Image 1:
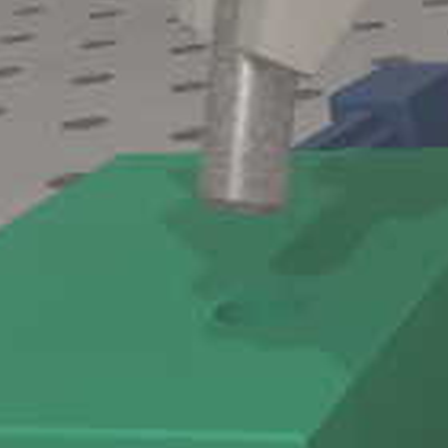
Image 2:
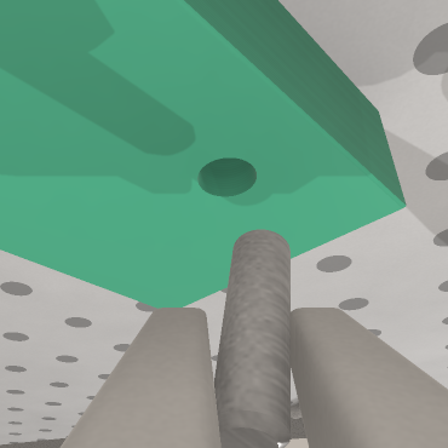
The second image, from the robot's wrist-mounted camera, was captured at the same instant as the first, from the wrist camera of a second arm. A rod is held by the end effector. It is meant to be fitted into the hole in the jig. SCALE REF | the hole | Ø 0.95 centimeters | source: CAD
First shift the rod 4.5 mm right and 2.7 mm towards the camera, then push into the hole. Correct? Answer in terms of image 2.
Not yet. That move goes the wrong way. Tilt the rod's tail end 7 deg right and 20 deg away from the camera, pivoting on its tip. Move the rod 4.5 mm left and 2.7 mm towards the camera. Then slide it straight in.
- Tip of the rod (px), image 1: x=240, y=212
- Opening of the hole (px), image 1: x=260, y=307
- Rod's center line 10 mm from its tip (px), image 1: x=250, y=110
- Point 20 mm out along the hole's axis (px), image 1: x=229, y=120
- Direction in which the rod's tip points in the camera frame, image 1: [-0.11, 0.99, 0.08]
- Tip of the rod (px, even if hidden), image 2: x=261, y=247
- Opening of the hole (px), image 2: x=227, y=178
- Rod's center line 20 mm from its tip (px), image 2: x=254, y=350
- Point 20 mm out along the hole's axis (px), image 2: x=233, y=288
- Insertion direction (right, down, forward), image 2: [0.00, -0.87, 0.49]
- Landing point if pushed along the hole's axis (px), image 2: x=255, y=185
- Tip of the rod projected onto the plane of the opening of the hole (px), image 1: x=259, y=325
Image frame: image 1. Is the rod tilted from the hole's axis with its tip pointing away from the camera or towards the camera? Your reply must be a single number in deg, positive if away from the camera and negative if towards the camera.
-15
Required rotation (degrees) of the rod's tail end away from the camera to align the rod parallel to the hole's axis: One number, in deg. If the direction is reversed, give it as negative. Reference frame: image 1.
-15
